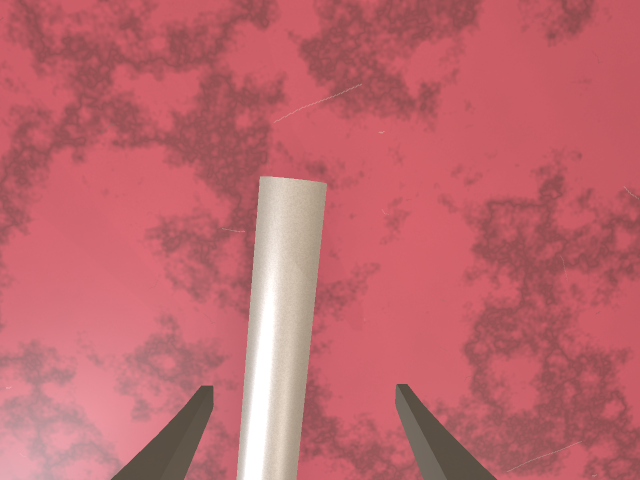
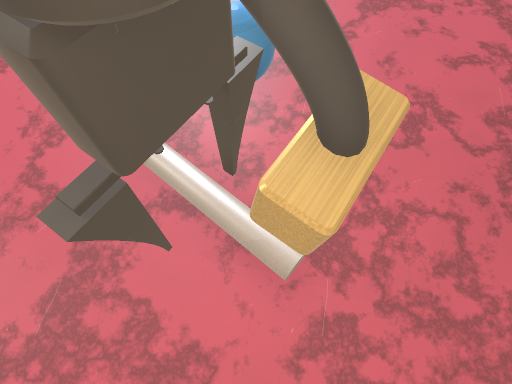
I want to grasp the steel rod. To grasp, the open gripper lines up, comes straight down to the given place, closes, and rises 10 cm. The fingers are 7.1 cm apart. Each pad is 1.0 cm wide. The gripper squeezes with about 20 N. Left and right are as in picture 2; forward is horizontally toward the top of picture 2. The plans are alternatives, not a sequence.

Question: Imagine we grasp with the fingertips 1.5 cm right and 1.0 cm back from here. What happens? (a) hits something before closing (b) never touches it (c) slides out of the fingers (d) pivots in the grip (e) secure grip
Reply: c

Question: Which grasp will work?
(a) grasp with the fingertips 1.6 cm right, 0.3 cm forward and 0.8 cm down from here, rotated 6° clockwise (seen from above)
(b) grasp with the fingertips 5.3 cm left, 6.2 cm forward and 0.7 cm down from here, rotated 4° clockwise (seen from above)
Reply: (a)

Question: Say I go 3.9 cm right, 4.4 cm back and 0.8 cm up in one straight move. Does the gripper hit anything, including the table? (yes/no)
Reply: no

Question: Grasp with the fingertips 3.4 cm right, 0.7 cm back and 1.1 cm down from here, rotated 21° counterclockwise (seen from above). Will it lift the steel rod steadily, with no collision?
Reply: No

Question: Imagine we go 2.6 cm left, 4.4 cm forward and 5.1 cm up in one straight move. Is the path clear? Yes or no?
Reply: Yes

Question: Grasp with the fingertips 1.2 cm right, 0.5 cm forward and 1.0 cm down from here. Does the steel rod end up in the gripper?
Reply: Yes

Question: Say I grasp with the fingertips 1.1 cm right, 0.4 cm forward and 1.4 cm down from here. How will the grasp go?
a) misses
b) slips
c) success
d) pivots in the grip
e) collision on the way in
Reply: c

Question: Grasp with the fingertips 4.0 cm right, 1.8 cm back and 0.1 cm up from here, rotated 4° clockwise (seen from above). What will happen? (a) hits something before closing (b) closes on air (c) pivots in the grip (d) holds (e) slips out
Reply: e
